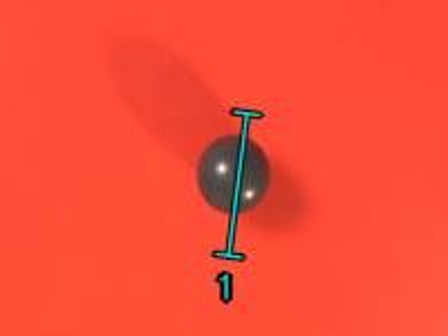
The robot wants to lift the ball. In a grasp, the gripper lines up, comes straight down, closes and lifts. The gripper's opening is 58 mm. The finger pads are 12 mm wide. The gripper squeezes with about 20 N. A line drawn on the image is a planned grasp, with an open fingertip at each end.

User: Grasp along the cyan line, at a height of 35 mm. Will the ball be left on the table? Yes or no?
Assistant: Yes
